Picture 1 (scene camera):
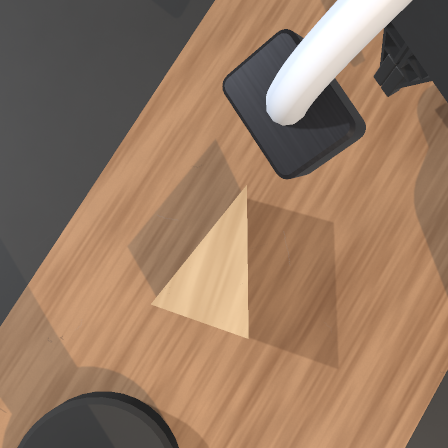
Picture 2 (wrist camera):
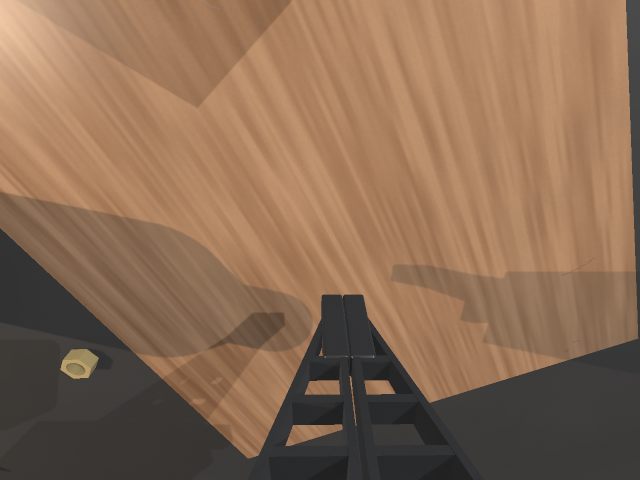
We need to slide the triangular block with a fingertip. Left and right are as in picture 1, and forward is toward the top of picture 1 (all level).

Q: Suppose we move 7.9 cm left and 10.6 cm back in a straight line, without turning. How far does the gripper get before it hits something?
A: About 11.5 cm
